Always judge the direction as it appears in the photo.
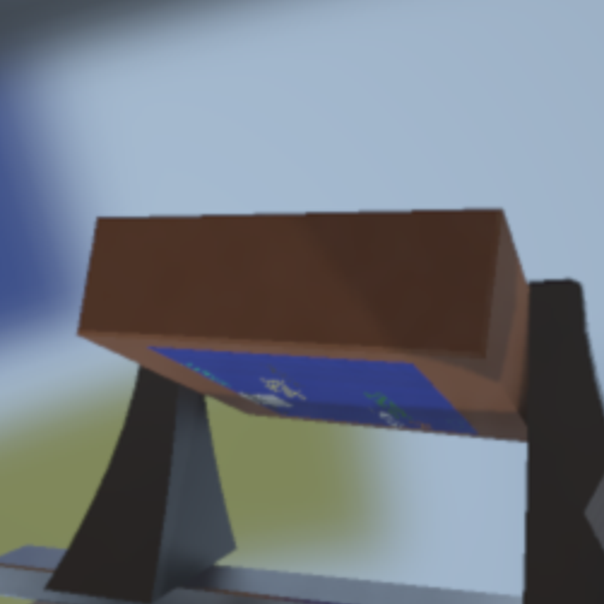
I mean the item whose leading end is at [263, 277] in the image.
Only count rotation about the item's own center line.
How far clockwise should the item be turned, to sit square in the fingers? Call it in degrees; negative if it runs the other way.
-5
